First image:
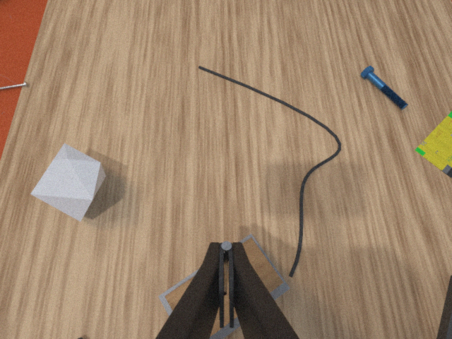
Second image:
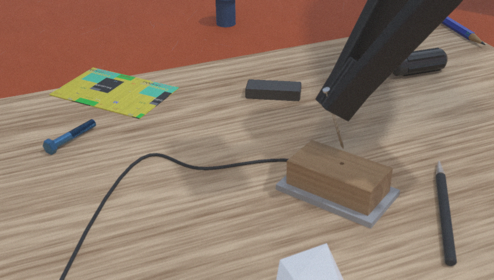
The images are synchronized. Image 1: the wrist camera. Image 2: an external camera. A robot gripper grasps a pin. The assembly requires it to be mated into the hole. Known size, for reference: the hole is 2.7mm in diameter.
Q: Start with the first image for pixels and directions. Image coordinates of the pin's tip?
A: (225, 291)
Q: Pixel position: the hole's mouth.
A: (224, 292)
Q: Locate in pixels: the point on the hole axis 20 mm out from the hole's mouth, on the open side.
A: (224, 288)
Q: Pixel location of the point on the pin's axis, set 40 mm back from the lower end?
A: (226, 249)
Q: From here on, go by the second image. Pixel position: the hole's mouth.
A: (341, 163)
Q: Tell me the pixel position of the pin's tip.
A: (343, 149)
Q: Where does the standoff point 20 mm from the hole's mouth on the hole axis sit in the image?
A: (344, 134)
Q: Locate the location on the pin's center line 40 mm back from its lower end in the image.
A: (327, 94)
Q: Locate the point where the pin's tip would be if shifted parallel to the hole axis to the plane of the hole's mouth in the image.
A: (342, 162)
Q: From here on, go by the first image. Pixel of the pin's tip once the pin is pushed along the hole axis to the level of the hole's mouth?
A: (225, 293)
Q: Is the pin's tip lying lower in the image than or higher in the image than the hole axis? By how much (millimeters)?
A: lower, 0.4 mm
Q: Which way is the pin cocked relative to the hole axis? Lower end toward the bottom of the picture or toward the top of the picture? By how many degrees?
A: down, 18 deg
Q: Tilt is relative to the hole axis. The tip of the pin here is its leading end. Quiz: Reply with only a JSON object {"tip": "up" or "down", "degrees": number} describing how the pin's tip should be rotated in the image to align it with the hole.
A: {"tip": "up", "degrees": 18}
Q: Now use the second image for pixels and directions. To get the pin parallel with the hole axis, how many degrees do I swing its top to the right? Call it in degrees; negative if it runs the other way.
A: 16
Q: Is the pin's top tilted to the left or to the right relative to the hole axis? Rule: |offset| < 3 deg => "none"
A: left
